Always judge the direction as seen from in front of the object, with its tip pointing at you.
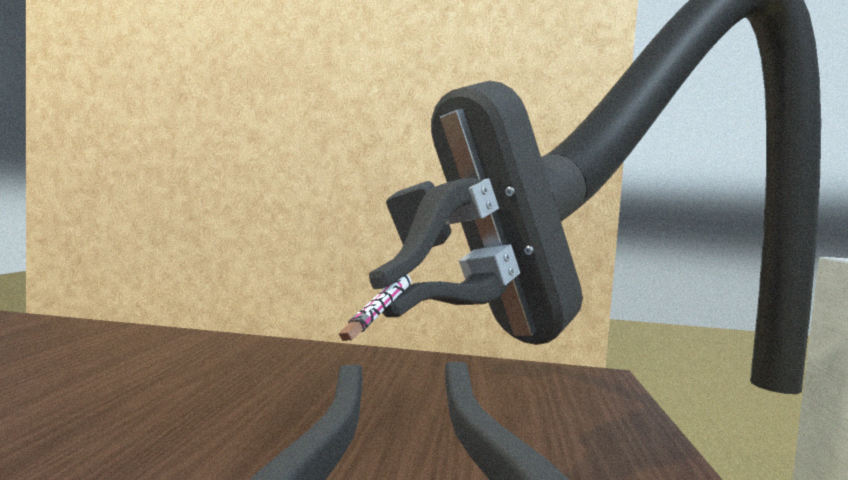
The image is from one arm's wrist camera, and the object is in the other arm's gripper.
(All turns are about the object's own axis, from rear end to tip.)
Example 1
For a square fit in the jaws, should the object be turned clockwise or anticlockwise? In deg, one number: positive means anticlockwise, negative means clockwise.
0
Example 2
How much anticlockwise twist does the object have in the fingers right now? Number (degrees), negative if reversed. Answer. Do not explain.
0
